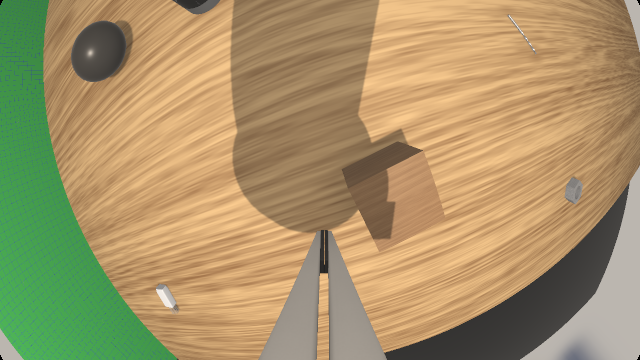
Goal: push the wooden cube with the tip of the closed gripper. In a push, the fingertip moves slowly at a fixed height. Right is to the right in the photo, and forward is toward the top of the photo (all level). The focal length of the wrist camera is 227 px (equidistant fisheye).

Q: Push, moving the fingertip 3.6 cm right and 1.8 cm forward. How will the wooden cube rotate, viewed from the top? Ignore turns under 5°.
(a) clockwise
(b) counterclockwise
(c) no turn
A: c

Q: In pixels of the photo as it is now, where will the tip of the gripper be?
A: [377, 212]

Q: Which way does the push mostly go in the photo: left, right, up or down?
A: right

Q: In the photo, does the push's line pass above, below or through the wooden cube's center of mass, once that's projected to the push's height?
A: Through it

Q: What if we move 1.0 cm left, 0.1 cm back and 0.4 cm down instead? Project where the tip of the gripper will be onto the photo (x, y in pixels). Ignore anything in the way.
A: [310, 234]
